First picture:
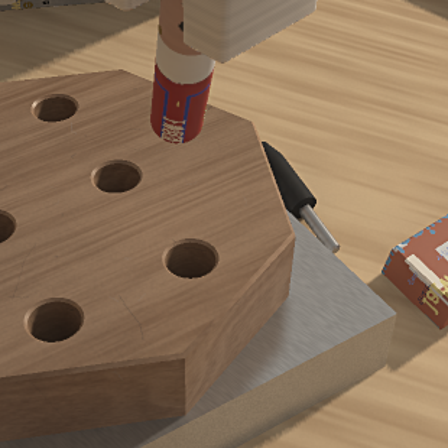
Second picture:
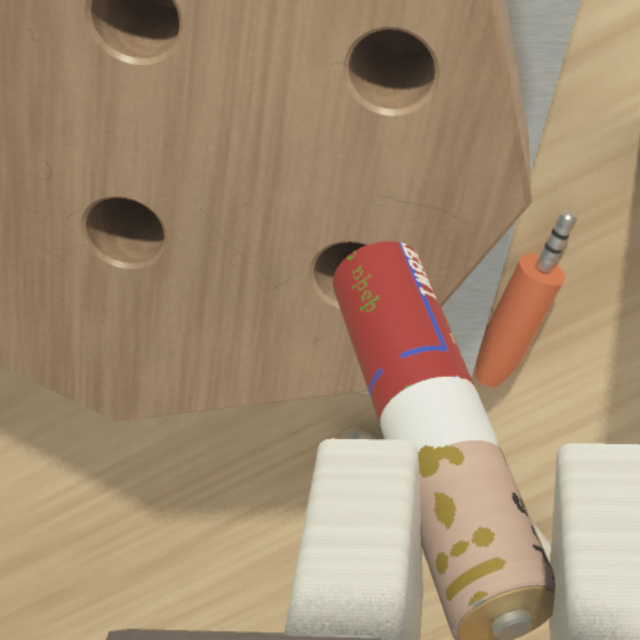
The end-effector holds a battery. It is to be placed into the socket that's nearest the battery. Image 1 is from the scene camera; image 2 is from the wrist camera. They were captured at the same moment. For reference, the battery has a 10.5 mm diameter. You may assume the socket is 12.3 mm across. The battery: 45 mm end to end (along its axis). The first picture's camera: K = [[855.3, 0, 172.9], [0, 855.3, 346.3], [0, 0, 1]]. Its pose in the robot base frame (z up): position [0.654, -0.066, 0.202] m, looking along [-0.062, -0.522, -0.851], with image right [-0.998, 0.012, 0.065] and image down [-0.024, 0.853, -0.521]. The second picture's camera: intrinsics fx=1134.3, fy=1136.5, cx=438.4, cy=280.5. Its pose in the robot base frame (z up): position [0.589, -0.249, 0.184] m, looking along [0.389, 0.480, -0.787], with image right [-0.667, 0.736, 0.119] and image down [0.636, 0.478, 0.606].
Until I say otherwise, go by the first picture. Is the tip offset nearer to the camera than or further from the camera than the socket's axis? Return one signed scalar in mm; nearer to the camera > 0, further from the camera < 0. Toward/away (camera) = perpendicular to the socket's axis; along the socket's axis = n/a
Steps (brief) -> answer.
The first picture: tip at [176, 121], socket at [190, 258]
The second picture: tip at [376, 272], socket at [391, 72]
Let g be the gap along the axis, d the offset away from the first picture's camera, and s the offset to the right in the first picture
s ≈ -2.5 mm
In the first picture it looks 27.0 mm out along the axis: 0.71 g + 0.7 d + 0.01 s = 27.0
In the second picture it looks 22.3 mm out along the axis: 0.43 g - 0.48 d - 0.76 s = 22.3
Solving: g = 42.5 mm, d = -4.5 mm
Final answer: 4.5
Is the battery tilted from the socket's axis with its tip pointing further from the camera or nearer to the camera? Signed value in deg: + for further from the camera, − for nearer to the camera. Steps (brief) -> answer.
If it were straight, the battery would be seen about 54° from end-on
It's seen about 32° from end-on
Its rear end leans 54 - 32 = 22° nearer to the camera, so its tip points further from the camera
Final answer: 22
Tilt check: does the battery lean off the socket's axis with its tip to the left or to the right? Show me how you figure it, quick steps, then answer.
Tip at [176, 121]
20 mm back along its center line: [185, 59]
If it were straight, that would be at [174, 27]
The difference has a component of 10.5 px to the right
At about 5.62 px/mm, that's 10.5 / 5.62 = 1.9 mm
Its rear end leans asin(1.9 / 20) = 5° that way, so its tip points to the left
Final answer: Left
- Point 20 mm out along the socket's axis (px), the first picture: [189, 193]
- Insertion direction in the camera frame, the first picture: [0.02, 0.64, 0.77]
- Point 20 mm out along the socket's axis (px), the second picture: [379, 140]
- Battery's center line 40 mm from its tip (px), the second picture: [493, 579]
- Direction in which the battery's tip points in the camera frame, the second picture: [-0.30, -0.70, 0.65]
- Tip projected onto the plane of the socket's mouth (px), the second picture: [402, 103]
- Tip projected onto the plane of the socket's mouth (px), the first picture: [179, 271]
